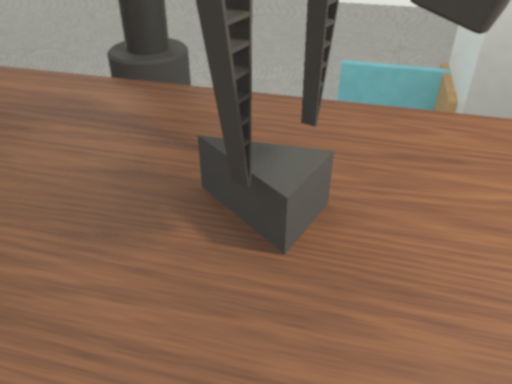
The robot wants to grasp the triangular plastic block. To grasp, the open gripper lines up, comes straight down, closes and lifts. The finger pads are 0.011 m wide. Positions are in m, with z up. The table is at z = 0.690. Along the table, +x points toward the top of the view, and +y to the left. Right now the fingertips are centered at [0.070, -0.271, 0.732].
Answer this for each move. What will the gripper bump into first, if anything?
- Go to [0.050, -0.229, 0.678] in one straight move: The table
